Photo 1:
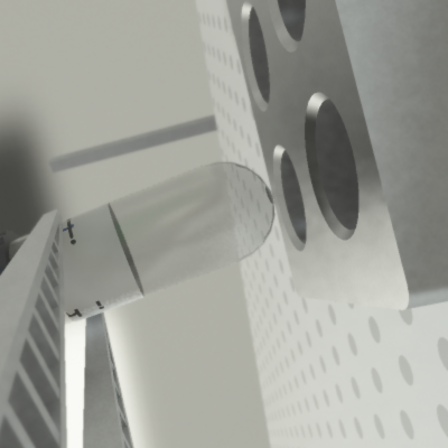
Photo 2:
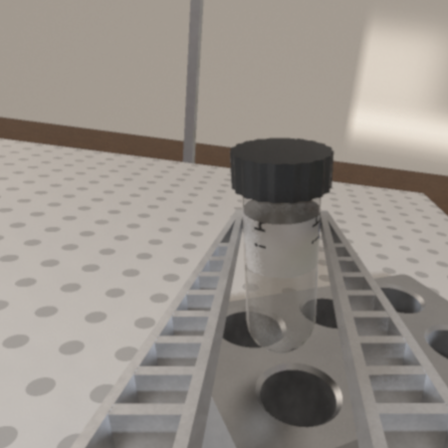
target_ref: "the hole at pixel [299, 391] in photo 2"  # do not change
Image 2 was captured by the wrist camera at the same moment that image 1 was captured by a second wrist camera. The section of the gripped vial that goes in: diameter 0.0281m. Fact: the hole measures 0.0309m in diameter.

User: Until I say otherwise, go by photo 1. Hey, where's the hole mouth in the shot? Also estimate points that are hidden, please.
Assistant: (328, 167)
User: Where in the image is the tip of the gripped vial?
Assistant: (269, 194)
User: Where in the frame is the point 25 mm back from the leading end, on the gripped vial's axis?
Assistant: (181, 228)
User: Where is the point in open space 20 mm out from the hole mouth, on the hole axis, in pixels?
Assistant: (242, 188)
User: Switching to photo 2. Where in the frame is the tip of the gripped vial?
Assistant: (281, 343)
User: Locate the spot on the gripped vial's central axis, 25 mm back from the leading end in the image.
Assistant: (281, 293)
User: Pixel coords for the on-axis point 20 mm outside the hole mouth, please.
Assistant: (306, 350)
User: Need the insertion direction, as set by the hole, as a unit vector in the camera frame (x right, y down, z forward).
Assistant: [-0.13, 0.93, 0.33]
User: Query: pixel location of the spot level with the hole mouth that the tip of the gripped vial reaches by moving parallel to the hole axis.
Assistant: (277, 365)
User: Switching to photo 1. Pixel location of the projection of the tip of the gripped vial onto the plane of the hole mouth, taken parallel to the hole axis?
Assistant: (312, 184)
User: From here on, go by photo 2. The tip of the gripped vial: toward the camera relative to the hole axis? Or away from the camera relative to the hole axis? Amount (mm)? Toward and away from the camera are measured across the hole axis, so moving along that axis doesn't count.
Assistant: 13 mm away
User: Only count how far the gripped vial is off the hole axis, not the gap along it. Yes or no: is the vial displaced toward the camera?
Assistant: No
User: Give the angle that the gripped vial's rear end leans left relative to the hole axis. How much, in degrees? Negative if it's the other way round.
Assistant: 6
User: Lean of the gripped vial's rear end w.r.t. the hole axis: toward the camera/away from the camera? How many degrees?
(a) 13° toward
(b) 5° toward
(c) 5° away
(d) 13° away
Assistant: b
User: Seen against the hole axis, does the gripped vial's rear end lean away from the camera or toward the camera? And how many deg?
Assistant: 5° toward
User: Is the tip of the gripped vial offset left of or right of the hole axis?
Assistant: Left
